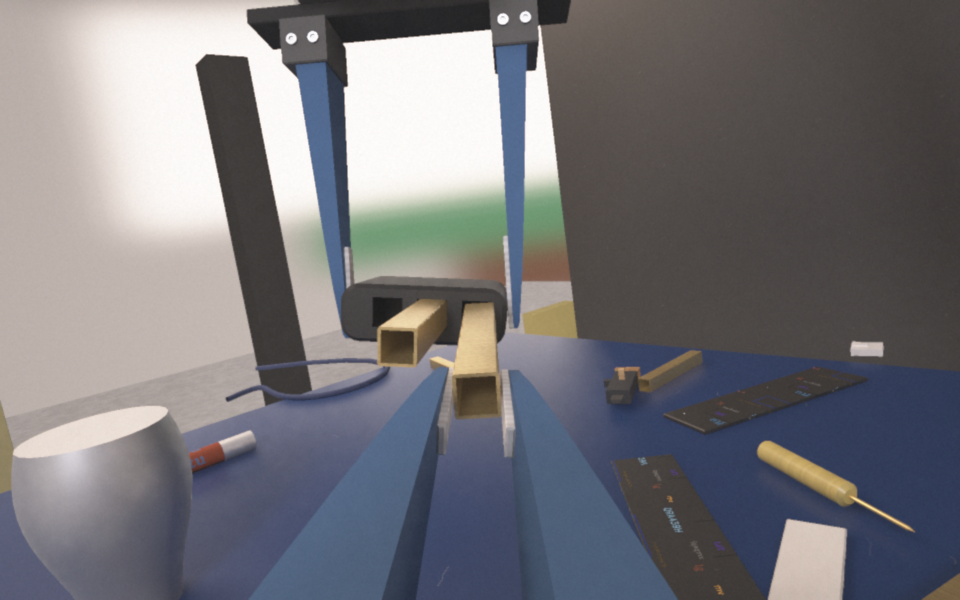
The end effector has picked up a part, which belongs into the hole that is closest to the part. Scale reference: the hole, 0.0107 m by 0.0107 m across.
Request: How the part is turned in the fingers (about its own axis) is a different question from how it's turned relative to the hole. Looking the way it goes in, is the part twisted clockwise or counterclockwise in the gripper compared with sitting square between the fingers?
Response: It's twisted counterclockwise in the gripper.
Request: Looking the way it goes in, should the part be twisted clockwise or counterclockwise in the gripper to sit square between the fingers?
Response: It should be twisted clockwise in the gripper.
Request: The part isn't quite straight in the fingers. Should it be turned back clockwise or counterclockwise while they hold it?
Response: It should be turned back clockwise, 6 degrees.
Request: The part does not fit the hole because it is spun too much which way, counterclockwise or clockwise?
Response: counterclockwise
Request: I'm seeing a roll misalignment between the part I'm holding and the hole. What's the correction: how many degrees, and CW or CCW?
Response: 5° CW
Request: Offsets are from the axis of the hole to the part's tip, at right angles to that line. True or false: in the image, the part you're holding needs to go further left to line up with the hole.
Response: True
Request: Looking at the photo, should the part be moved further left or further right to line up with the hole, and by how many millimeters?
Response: Further left, 1 mm
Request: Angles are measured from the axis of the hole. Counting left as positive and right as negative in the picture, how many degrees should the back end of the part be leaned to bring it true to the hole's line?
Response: 3°
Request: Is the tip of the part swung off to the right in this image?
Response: No.
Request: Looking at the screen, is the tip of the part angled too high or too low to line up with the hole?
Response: Too high
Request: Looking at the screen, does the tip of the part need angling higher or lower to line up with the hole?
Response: Lower
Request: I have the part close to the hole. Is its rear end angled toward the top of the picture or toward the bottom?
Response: Bottom
